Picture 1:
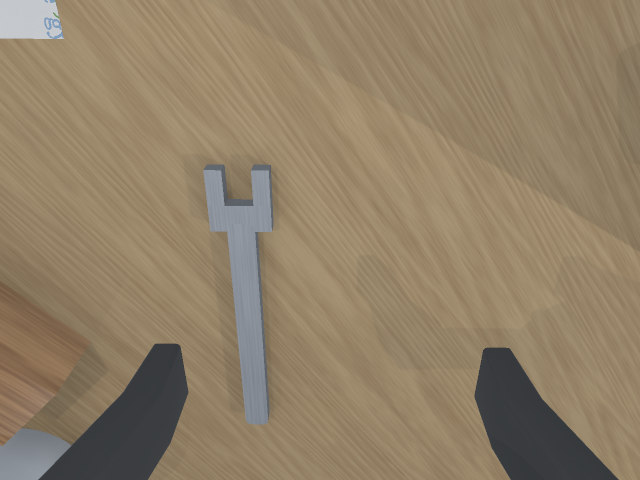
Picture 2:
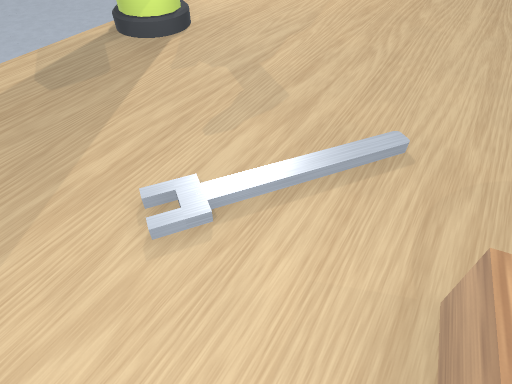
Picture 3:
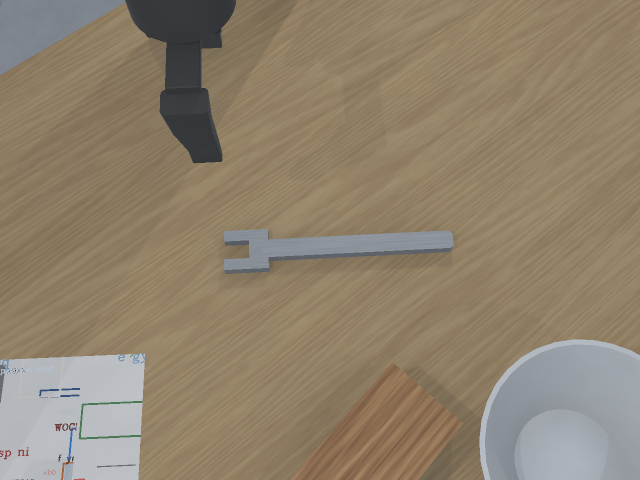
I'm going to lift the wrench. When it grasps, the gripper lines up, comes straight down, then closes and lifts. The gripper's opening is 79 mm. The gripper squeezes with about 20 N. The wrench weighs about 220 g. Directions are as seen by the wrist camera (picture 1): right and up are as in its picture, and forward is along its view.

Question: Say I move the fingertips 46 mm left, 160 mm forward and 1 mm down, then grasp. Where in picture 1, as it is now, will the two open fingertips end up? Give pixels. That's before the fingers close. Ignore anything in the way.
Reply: (181, 300) and (314, 302)

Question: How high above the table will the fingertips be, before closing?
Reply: 6 mm

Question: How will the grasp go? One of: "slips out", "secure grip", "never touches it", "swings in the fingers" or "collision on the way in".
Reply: secure grip
